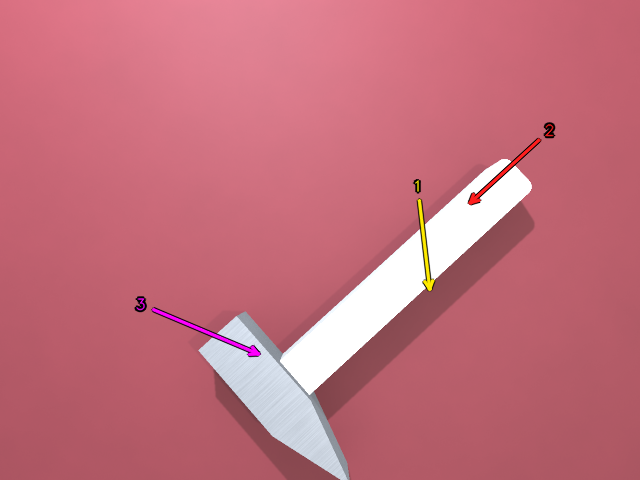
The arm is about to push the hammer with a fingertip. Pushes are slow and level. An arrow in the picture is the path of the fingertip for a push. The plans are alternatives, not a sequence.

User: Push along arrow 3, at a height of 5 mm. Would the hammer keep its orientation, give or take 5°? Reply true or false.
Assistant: true

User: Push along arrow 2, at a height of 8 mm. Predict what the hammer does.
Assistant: It slides along with almost no turn.

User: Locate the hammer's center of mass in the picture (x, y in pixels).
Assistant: [286, 375]
